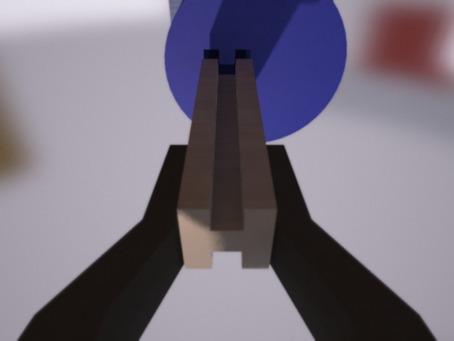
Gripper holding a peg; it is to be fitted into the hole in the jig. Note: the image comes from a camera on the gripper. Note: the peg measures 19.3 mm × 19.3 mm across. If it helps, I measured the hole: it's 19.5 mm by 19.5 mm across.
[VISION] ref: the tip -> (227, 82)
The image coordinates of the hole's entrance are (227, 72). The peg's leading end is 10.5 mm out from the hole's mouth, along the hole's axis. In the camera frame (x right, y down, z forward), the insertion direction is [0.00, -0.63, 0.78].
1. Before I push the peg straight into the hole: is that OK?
Yes. It's lined up and straight, so slide it straight in.
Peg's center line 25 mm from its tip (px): (227, 112)
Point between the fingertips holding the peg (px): (226, 165)
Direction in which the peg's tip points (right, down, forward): [0.00, -0.63, 0.78]
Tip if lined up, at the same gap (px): (227, 82)
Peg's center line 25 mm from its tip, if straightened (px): (227, 112)
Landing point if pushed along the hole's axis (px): (227, 72)
